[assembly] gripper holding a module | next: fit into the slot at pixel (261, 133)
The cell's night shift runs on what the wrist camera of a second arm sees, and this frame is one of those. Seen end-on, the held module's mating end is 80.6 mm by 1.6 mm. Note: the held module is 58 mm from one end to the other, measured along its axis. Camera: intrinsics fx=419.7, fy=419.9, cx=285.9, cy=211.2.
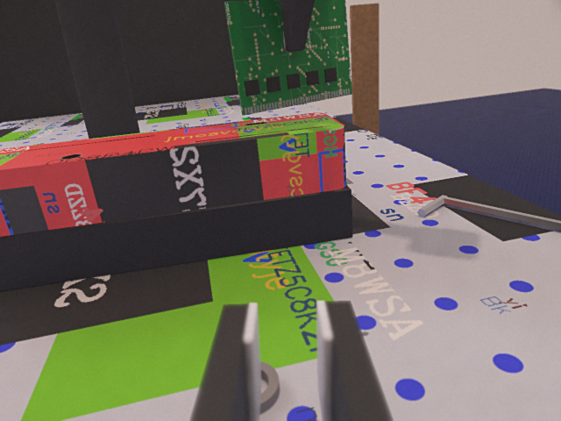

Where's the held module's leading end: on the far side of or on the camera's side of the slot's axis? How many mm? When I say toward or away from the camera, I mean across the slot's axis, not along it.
Unclear from this view: probably between 18.0 mm to the far side and 30.0 mm to the far side. I'd look again from closer, or from another side.
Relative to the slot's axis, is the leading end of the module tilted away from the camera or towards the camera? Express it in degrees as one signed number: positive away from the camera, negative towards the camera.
-3
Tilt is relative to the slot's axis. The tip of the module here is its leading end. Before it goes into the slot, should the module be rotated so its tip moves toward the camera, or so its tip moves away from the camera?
It should be rotated so its tip moves away from the camera.
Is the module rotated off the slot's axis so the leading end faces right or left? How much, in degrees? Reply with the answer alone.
right, 2°
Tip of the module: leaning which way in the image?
Right
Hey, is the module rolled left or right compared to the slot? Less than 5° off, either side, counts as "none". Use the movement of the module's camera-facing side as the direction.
right
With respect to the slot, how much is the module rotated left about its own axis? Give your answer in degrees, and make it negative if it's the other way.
-23
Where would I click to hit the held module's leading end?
[301, 104]
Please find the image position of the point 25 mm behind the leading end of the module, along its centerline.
[296, 61]
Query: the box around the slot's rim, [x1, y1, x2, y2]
[192, 125, 328, 142]
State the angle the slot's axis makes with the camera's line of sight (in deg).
78°
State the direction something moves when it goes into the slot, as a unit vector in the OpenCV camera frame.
[0.09, 0.92, 0.38]
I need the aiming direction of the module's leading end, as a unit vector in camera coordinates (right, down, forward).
[0.12, 0.93, 0.33]
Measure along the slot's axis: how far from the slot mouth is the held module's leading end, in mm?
11.9 mm
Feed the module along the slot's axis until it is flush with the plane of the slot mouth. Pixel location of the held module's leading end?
[302, 123]
